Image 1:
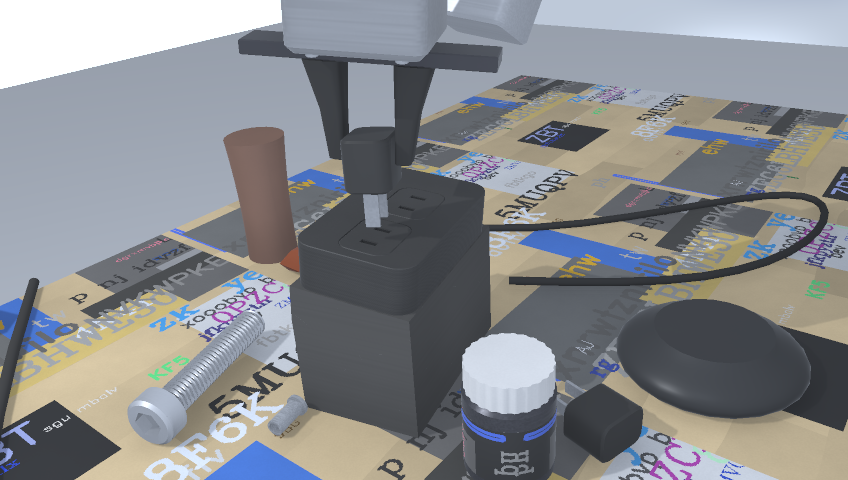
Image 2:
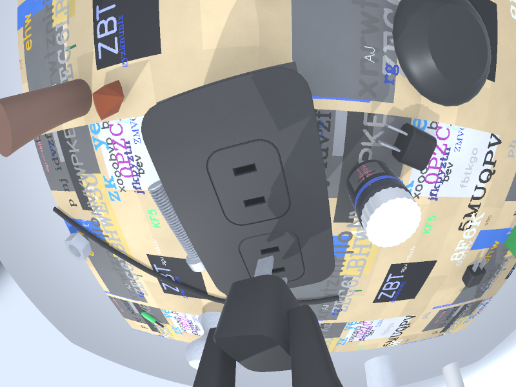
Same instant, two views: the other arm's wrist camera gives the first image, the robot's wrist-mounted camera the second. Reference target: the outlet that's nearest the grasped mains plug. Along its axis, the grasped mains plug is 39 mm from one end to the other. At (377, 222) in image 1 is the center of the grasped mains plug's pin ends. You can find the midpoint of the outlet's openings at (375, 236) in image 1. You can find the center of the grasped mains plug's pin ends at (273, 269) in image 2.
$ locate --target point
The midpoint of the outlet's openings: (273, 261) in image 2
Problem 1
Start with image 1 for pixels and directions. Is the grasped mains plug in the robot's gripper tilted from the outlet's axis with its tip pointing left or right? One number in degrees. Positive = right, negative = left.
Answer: 5
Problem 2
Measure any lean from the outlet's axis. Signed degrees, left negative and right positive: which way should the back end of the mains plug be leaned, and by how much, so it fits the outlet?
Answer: +5°
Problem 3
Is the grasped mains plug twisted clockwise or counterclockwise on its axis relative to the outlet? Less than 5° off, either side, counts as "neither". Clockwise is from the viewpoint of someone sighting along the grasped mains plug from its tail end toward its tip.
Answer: counterclockwise
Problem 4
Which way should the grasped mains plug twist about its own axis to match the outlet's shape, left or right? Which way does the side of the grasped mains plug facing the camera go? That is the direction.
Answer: left
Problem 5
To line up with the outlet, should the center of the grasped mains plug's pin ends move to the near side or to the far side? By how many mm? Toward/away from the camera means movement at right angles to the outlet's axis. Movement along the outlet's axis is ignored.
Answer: 1 mm to the near side
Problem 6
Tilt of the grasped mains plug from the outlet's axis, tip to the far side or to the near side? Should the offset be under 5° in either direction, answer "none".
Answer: near side
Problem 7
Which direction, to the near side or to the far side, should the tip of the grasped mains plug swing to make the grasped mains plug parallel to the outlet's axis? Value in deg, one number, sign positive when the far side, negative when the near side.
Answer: 8
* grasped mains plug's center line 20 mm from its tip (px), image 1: (373, 177)
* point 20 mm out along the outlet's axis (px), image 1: (375, 194)
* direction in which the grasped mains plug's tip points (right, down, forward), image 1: [0.06, 0.93, 0.37]
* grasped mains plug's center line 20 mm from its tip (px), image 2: (266, 308)
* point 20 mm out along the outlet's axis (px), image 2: (275, 298)
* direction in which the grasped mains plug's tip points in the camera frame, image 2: [0.15, -0.44, 0.89]
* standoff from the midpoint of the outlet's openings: 6 mm
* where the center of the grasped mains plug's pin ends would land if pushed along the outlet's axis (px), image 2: (272, 258)
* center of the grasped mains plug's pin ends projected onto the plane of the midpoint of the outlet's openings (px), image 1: (377, 234)
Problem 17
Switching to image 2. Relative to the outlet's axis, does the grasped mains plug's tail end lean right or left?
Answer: left
